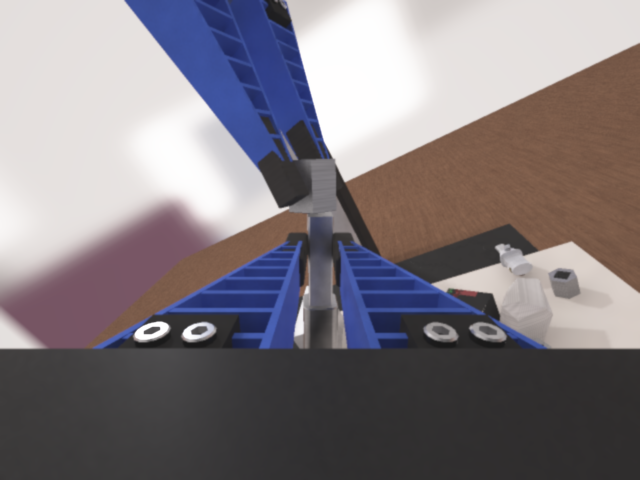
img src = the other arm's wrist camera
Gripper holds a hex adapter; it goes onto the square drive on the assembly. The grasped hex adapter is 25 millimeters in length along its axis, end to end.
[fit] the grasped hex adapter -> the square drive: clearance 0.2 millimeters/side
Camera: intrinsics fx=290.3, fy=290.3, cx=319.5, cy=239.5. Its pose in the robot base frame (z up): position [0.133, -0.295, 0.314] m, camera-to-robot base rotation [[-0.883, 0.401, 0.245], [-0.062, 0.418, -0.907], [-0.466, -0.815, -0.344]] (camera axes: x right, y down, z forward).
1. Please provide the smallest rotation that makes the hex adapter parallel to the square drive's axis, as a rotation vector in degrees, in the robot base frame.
[-1, -2, -1]
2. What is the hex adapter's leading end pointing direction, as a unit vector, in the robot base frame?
[0.42, 0.16, -0.89]
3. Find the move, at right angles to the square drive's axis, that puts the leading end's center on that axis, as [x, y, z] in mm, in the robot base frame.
[-3.5, 0.7, -1.7]
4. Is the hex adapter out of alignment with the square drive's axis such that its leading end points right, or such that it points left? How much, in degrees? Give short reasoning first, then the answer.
Leading end at (312, 209)
20 mm back along its center line: (311, 169)
If it were straight, that would be at (312, 169)
The difference has a component of 1.3 px left
At about 2.01 px/mm, that's 1.3 / 2.01 = 0.6 mm
Its rear end leans asin(0.6 / 20) = 2° that way, so its leading end points right
=> right, 2°
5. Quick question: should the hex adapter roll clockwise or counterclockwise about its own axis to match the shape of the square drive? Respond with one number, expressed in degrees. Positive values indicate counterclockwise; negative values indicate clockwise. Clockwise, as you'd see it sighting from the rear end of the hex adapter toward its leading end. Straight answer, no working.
-28
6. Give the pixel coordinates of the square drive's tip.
(320, 214)
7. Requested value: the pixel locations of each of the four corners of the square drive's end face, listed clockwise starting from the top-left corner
(307, 211), (331, 211), (333, 216), (308, 216)
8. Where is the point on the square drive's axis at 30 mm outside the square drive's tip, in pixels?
(320, 153)
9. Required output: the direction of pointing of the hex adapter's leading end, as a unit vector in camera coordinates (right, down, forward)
[0.03, 0.96, 0.27]
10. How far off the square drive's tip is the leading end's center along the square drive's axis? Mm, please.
2.3 mm
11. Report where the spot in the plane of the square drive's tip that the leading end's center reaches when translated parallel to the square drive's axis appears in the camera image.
(312, 213)
